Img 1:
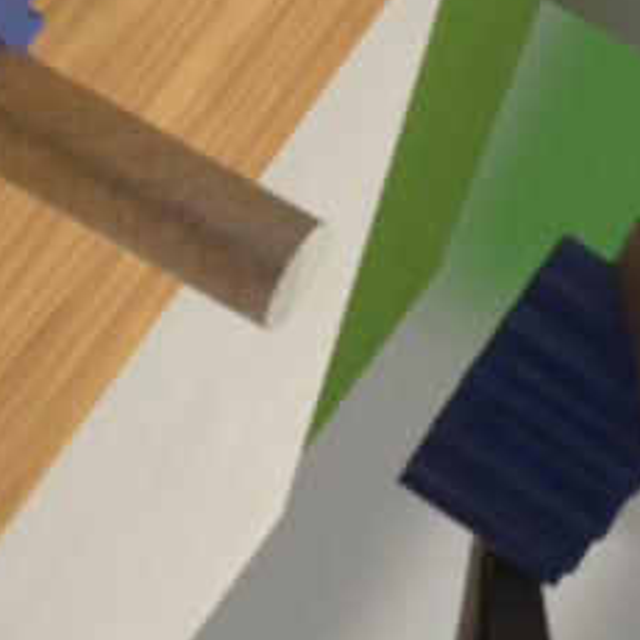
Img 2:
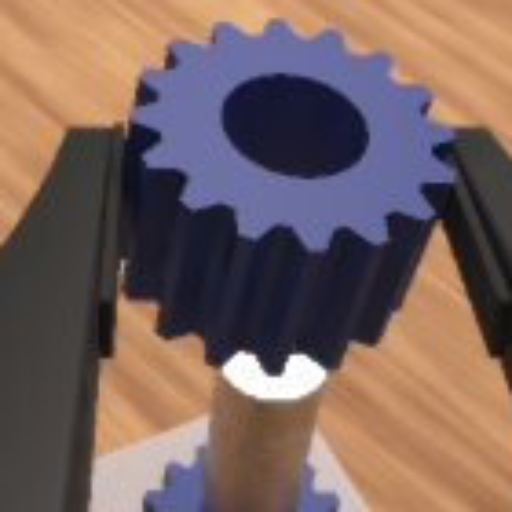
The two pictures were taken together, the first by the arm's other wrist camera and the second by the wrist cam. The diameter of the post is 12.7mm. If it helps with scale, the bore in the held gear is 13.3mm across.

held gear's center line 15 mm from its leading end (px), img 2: x=288, y=148
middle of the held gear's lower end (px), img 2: x=258, y=255
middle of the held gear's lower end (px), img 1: x=480, y=359
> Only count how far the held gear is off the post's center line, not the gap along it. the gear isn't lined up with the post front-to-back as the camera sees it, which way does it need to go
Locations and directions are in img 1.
back, away from the camera
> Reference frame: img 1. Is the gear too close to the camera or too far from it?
Too close
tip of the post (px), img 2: x=273, y=352
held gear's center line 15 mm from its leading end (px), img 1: x=607, y=445
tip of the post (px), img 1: x=298, y=278
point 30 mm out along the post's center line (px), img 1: x=553, y=423
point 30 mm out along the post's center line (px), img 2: x=304, y=166
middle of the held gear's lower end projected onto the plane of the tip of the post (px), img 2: x=241, y=376
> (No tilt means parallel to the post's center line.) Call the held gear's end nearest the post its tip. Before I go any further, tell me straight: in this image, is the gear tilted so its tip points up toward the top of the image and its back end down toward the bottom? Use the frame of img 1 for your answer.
Yes
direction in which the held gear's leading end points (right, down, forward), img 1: [-0.83, -0.56, 0.00]
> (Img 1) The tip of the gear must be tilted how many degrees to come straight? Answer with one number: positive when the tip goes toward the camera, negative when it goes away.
-2.0°
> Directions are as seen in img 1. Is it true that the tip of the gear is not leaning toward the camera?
No
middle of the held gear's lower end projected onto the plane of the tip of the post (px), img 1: x=298, y=255
